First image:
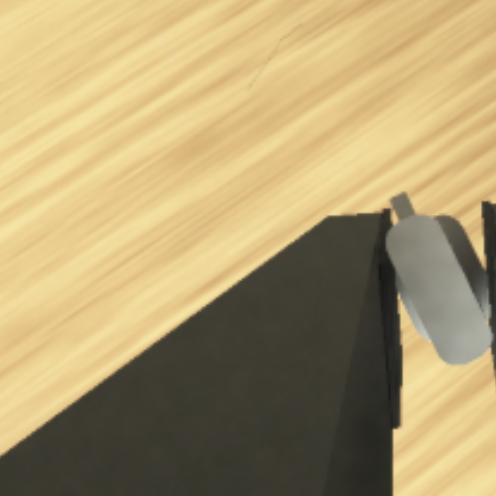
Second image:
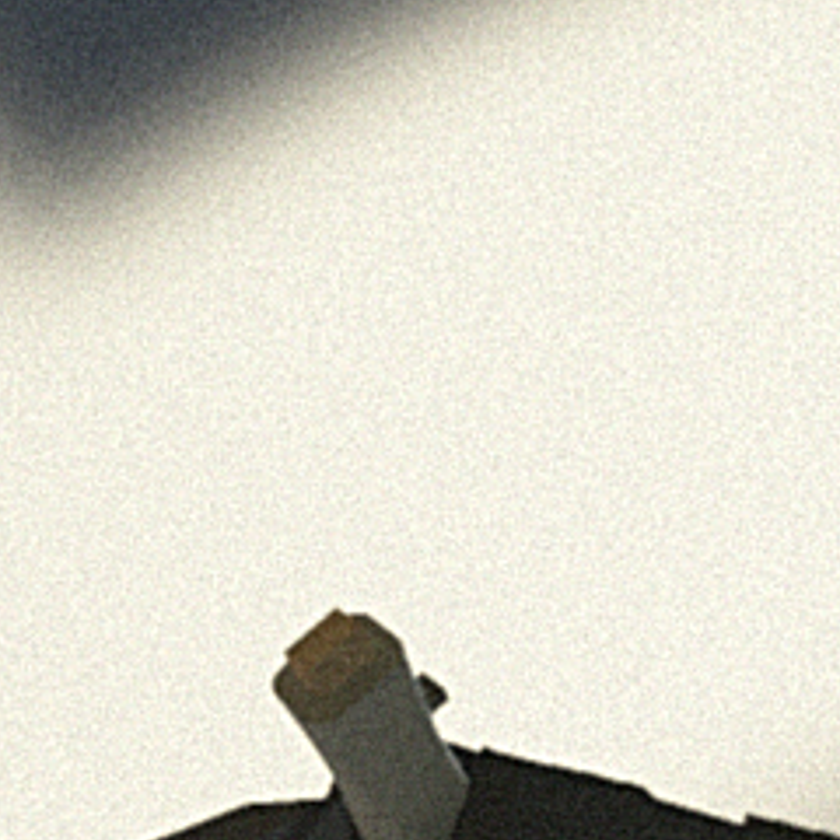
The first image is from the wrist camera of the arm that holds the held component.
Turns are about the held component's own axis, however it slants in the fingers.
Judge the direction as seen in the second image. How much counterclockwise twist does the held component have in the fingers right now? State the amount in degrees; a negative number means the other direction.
-22

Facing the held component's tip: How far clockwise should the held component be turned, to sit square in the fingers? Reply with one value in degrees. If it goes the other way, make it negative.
-22

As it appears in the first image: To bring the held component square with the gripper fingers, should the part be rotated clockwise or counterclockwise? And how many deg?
Clockwise, 22 degrees

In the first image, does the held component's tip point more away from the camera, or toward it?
Away

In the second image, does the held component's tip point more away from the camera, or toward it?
Toward
